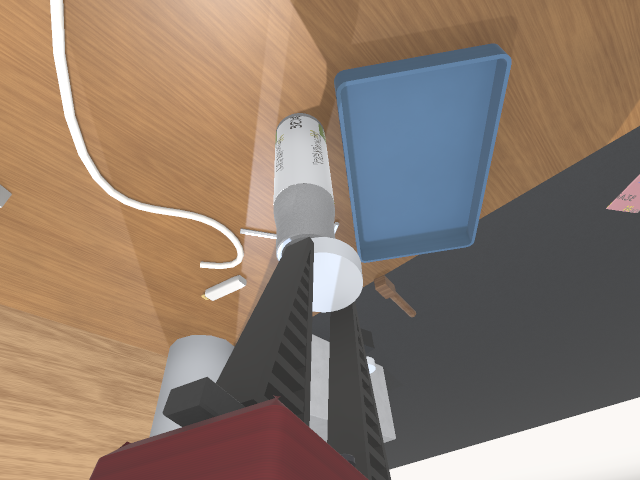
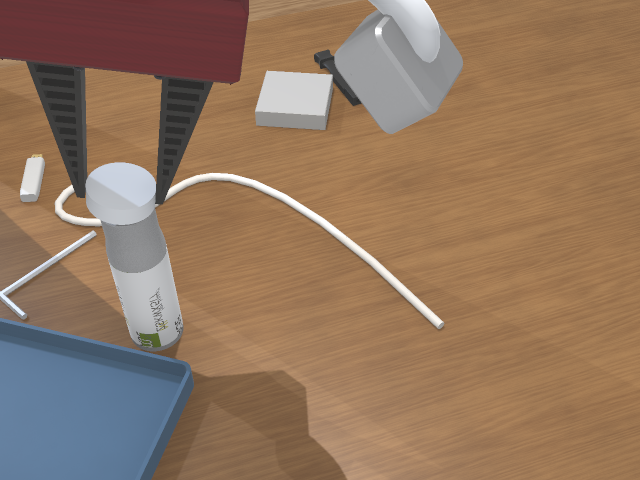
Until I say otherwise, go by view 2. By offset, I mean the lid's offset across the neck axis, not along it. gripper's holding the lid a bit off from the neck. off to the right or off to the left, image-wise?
to the left
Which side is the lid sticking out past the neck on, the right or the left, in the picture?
left
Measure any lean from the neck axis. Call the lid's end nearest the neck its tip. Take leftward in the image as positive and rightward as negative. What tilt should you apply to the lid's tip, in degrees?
-11°
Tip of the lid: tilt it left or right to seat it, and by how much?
Right by 11°
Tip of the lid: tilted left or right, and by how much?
Left by 11°
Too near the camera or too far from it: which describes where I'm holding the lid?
Too near the camera.
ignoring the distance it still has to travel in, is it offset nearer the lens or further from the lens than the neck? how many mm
nearer the lens, 8.1 mm
